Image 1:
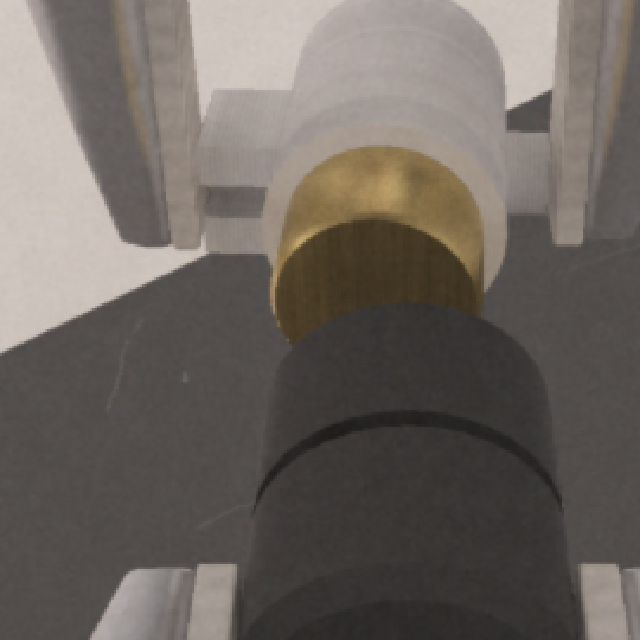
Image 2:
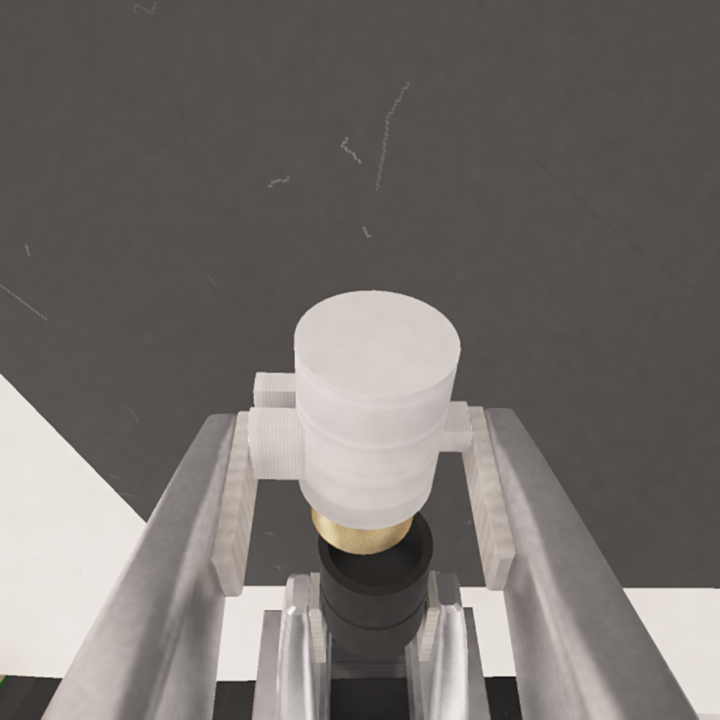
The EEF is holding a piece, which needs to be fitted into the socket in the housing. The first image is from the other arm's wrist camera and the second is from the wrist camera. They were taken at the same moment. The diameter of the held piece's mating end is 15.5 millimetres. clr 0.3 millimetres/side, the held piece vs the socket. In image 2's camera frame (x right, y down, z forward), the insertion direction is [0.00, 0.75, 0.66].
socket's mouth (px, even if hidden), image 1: [408, 418]
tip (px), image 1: [375, 306]
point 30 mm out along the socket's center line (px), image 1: [408, 186]
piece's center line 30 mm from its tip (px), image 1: [398, 109]
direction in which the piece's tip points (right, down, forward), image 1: [-0.05, 0.65, -0.76]
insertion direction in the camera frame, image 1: [0.00, 0.65, -0.76]
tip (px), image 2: [361, 510]
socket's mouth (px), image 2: [375, 540]
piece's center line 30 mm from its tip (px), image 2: [375, 363]
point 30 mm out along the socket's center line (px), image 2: [379, 417]
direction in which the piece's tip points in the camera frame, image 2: [-0.05, 0.75, 0.66]
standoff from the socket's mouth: 11 mm
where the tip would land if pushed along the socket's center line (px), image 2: [361, 549]
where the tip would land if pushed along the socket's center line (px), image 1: [373, 401]

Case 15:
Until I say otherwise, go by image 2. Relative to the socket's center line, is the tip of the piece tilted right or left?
left

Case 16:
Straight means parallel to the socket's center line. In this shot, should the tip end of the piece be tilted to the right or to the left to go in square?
It should be tilted to the right.

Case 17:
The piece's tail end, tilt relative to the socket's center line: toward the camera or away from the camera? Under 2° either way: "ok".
ok

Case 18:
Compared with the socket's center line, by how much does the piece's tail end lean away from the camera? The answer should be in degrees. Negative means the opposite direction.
0

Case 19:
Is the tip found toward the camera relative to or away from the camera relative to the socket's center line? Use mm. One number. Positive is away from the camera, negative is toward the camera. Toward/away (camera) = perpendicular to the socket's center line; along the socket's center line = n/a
-2

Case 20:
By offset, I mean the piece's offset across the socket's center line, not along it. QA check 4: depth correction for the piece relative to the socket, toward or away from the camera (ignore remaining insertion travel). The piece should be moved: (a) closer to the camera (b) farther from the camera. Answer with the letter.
b
